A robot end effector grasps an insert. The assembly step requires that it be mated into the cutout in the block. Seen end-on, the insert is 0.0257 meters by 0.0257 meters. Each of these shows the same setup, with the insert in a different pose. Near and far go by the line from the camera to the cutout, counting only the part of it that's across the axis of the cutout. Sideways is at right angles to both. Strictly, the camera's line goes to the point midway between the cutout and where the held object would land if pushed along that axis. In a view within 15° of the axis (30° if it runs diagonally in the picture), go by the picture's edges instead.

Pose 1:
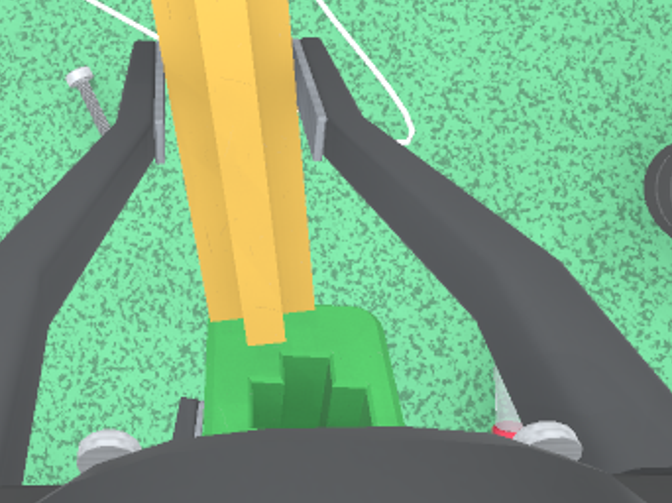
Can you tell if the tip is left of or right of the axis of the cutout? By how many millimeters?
Left, 14.7 mm
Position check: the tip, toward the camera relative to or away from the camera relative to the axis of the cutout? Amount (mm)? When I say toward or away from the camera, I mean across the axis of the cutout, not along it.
Away, 10.7 mm

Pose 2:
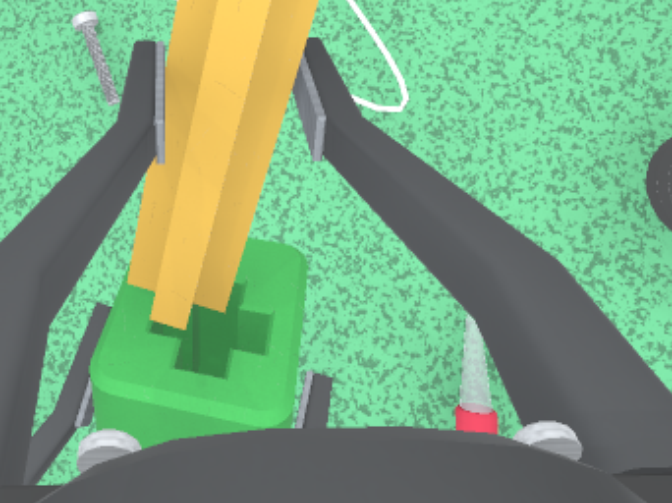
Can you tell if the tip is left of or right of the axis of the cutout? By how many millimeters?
Left, 8.0 mm
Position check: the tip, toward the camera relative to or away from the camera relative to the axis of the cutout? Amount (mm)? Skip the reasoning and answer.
Away, 6.8 mm

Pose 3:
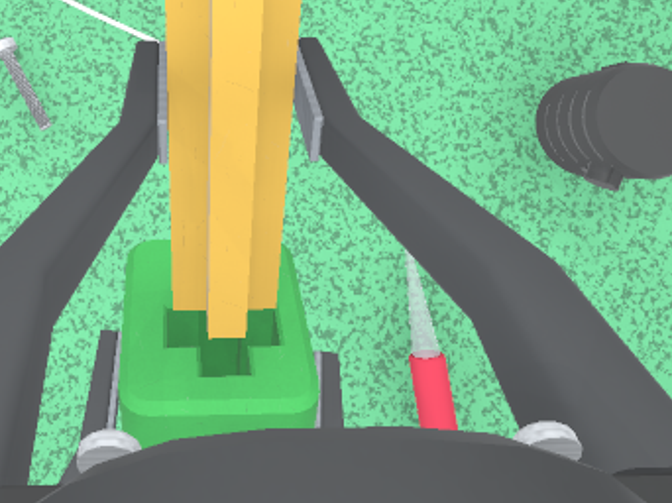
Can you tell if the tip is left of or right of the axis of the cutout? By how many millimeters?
0.0 mm
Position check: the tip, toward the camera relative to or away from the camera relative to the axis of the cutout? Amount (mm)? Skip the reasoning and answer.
0.0 mm

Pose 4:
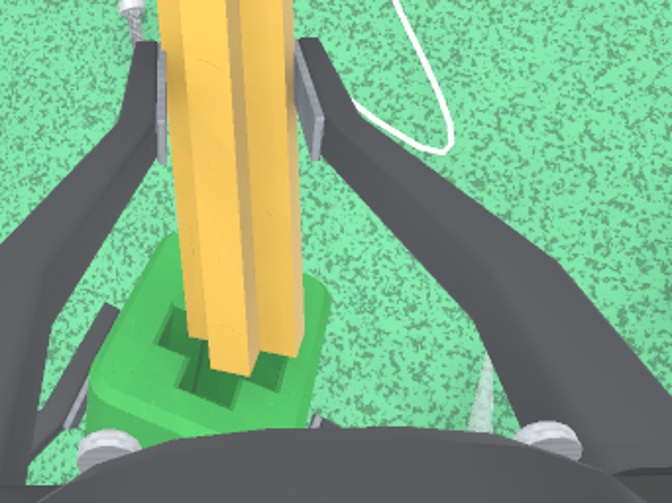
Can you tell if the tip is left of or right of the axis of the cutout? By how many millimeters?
Right, 4.8 mm

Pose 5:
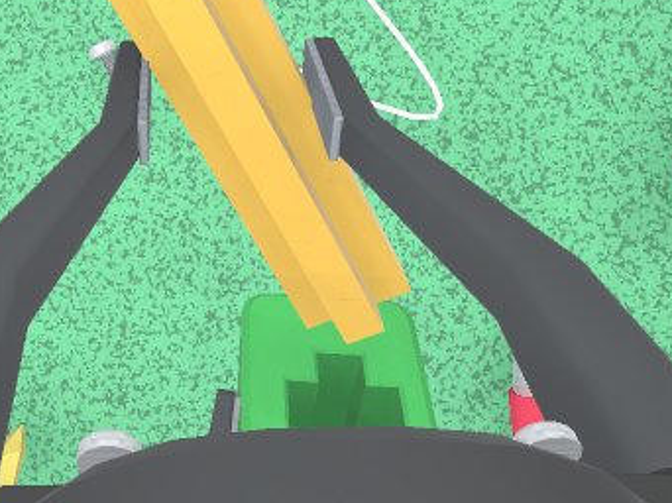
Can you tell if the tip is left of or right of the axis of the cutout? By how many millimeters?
Left, 3.5 mm
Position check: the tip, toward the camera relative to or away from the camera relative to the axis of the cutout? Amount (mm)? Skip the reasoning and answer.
Away, 8.2 mm

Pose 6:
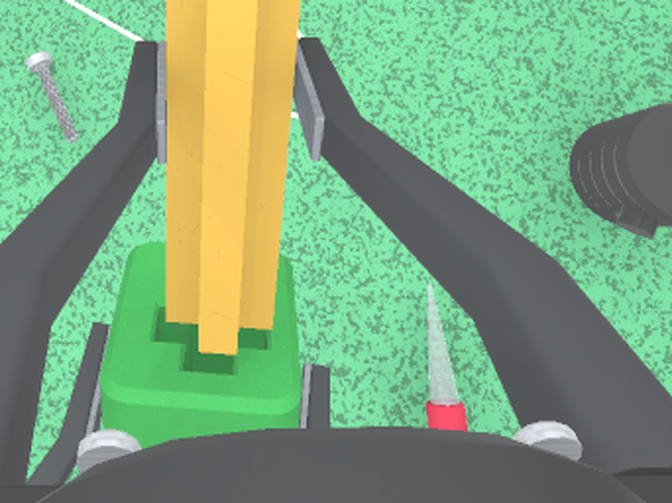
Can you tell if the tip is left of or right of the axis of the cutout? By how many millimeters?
Right, 2.0 mm
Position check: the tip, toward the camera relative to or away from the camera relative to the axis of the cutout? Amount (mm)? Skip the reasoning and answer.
Toward, 6.2 mm

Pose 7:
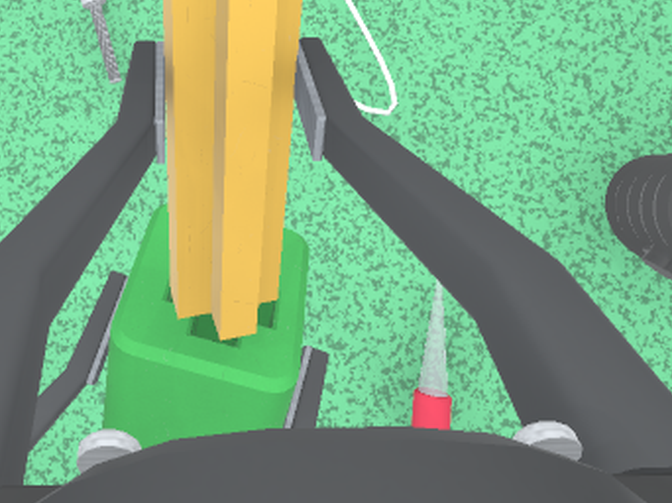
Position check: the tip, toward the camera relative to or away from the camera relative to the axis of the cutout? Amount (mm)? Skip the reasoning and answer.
Toward, 8.7 mm

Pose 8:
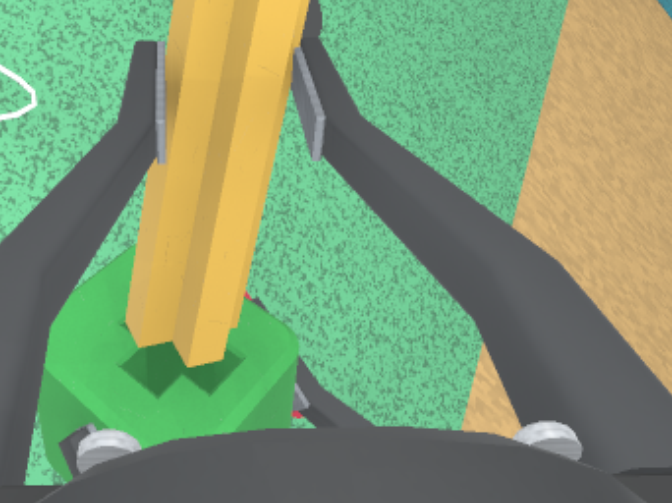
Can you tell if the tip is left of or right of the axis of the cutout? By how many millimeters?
Right, 0.5 mm
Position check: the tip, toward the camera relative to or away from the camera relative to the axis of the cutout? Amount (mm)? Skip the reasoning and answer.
Toward, 2.0 mm
